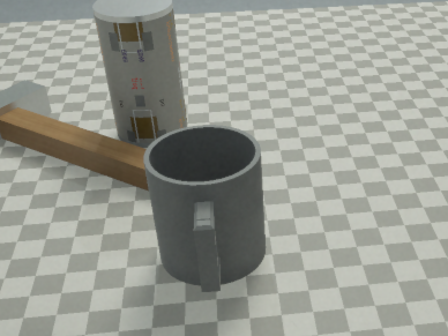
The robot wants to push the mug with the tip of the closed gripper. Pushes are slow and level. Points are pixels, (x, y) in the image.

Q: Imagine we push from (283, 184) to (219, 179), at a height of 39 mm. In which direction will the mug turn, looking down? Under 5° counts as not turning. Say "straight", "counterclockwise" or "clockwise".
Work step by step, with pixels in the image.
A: In the image, it goes mostly left.
The center of mass is at (209, 216). Projected to the push's height, it's at (208, 212).
The push's line passes above the center of mass.
Pushing left, above the center of mass, turns it counterclockwise.
Answer: counterclockwise
